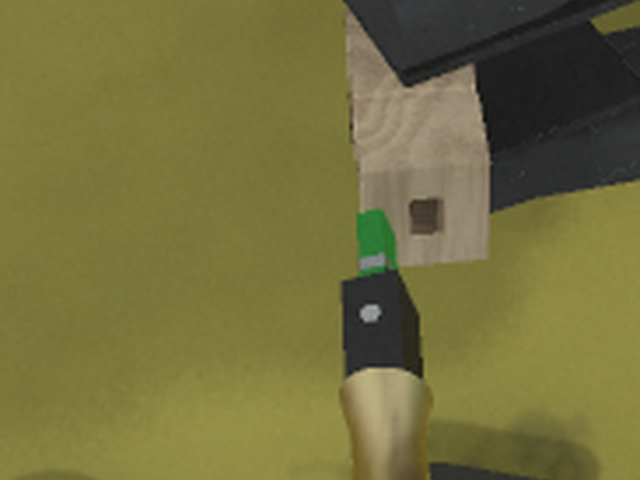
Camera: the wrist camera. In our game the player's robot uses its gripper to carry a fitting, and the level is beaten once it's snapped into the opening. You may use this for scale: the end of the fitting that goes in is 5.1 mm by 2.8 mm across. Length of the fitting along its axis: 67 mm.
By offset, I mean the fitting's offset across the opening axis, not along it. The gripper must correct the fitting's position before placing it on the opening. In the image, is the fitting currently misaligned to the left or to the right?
To the left

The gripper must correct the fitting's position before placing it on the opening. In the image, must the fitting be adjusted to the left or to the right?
To the right

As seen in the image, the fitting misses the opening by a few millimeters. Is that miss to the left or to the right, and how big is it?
To the left, 5 mm

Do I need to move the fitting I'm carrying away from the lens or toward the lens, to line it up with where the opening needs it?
I need to move it away from the lens.

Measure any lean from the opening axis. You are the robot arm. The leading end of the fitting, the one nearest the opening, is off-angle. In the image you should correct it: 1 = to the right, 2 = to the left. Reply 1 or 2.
2

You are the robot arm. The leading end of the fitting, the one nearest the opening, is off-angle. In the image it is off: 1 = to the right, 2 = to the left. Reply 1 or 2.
1

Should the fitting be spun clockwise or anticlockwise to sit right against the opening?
clockwise

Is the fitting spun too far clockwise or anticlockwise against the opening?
anticlockwise
